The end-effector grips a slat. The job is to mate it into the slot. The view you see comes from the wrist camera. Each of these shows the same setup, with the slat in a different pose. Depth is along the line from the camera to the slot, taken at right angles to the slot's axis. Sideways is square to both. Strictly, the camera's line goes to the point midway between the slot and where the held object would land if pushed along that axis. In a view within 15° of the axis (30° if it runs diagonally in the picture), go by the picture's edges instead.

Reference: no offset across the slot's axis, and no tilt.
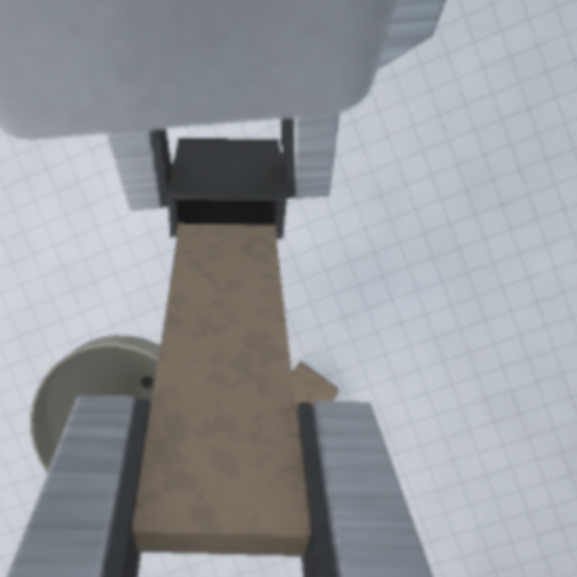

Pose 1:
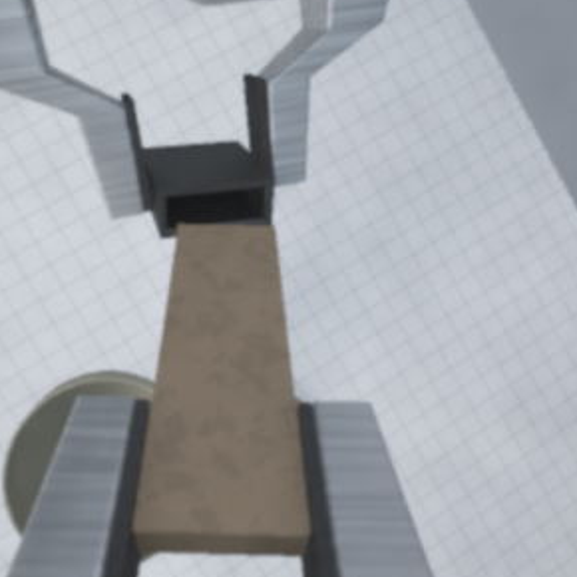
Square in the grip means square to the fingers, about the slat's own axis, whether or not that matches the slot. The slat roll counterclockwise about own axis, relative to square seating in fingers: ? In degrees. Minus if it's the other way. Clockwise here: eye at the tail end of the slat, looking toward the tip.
0
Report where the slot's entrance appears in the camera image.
(217, 209)
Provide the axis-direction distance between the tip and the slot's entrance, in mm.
7.0 mm

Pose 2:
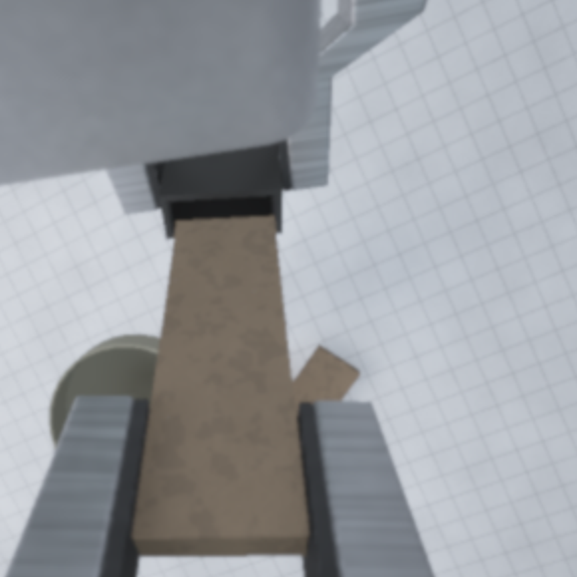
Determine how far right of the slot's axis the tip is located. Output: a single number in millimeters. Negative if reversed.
+0.8
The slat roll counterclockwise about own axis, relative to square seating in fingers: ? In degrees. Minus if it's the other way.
+5
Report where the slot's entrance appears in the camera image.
(222, 215)
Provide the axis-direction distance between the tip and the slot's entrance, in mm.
4.8 mm

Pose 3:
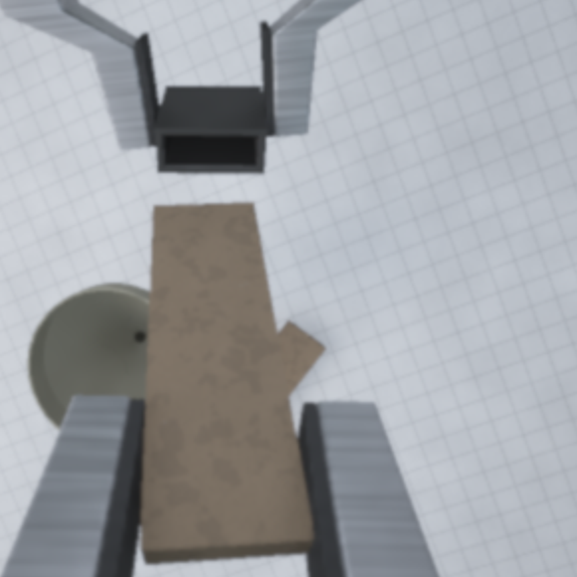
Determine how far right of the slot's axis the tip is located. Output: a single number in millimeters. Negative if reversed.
-0.7
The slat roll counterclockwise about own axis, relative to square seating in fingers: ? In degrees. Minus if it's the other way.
0
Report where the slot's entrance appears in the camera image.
(210, 152)
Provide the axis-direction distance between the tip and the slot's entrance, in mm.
22.4 mm

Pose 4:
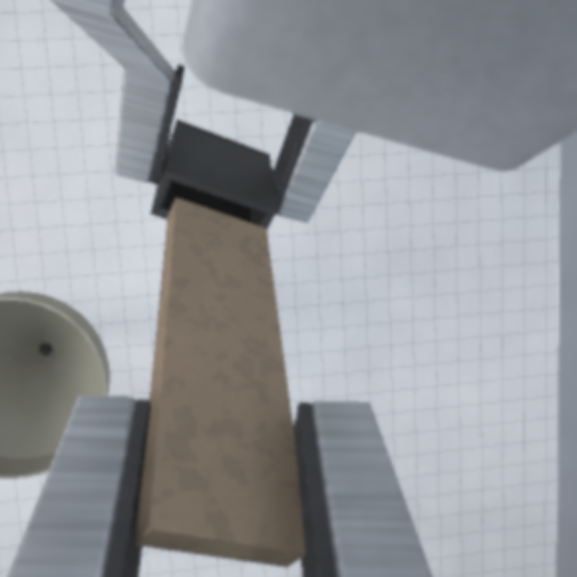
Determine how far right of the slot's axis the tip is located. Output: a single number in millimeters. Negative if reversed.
+0.9
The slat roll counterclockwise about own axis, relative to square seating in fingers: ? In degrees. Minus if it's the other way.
-23
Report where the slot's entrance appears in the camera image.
(213, 212)
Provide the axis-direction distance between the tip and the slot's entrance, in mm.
7.5 mm

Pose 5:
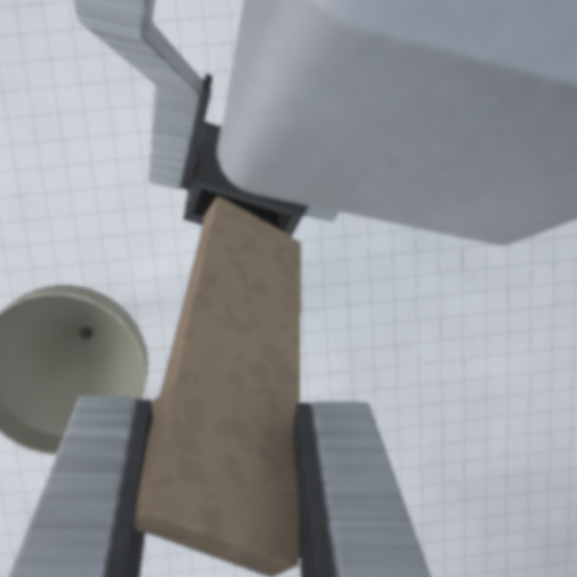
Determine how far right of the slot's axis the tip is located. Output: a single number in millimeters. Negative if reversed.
+2.2
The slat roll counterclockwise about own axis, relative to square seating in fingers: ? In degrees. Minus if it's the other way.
-29
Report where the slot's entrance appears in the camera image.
(242, 217)
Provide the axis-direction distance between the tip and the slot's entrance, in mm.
11.5 mm

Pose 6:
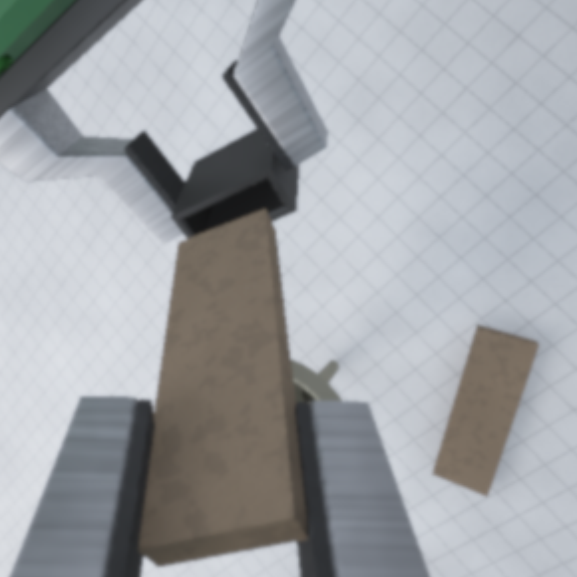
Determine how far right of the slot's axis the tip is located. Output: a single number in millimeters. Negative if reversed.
-0.1
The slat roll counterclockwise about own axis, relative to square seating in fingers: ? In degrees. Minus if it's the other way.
+26
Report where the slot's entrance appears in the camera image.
(232, 214)
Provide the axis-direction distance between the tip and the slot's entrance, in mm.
7.4 mm
